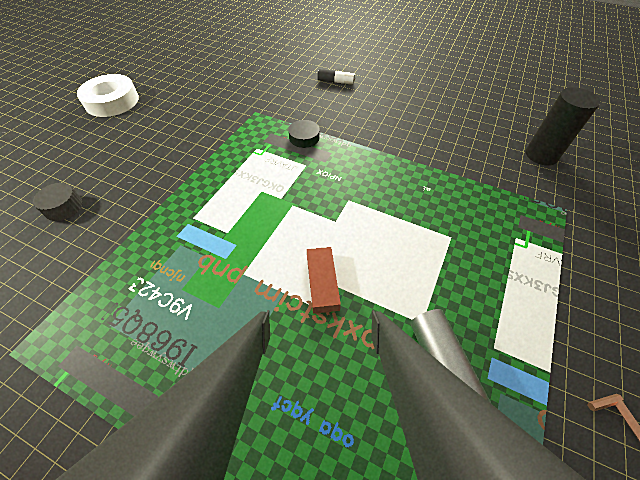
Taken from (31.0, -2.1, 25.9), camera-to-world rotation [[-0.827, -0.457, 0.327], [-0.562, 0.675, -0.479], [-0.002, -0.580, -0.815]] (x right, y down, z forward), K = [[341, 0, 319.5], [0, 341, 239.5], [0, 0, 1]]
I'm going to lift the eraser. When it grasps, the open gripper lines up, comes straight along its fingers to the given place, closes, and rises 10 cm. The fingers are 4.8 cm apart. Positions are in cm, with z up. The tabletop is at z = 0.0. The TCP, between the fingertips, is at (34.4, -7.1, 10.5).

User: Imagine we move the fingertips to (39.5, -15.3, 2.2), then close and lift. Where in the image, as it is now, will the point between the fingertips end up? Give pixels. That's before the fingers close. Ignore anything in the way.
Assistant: (324, 251)

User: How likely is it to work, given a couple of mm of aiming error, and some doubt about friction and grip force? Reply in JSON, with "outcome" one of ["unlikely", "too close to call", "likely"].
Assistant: {"outcome": "unlikely"}

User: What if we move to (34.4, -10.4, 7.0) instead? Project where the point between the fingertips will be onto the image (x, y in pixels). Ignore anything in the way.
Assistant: (351, 303)

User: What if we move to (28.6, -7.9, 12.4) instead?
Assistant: (457, 369)

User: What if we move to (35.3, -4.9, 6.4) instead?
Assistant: (284, 375)

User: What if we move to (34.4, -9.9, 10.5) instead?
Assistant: (352, 280)
